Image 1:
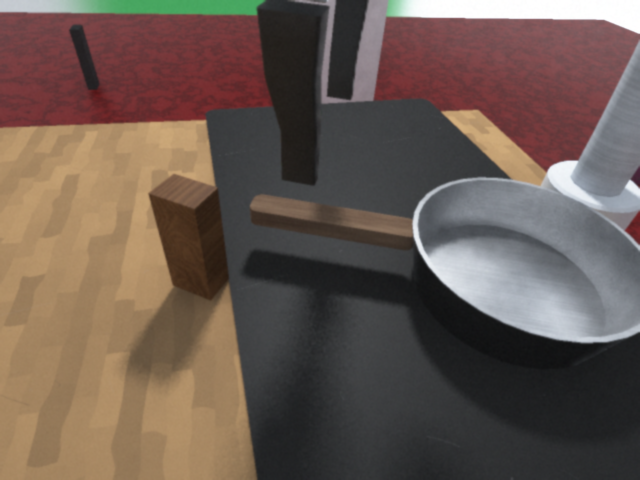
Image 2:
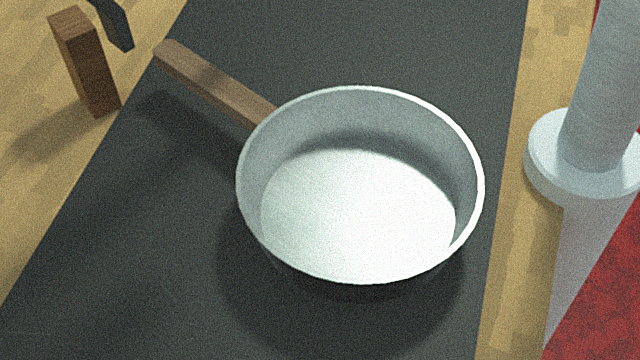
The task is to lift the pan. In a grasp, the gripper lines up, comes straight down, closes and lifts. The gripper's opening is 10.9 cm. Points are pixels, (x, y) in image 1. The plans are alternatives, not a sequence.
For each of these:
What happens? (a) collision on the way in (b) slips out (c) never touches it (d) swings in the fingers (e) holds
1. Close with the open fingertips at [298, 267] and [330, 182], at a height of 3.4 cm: d
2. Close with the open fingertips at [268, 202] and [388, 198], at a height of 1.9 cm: c
